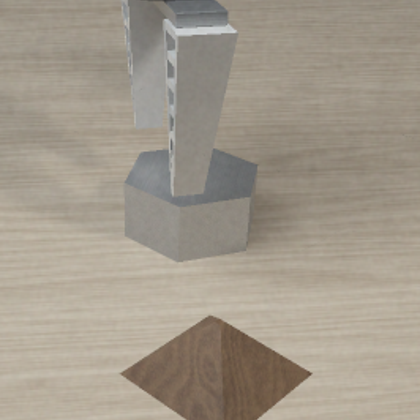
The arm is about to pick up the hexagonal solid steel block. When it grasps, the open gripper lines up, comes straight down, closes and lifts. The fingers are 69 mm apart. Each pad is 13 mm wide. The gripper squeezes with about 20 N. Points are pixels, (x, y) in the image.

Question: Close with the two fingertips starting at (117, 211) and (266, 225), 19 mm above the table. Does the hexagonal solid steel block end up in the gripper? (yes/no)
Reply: no
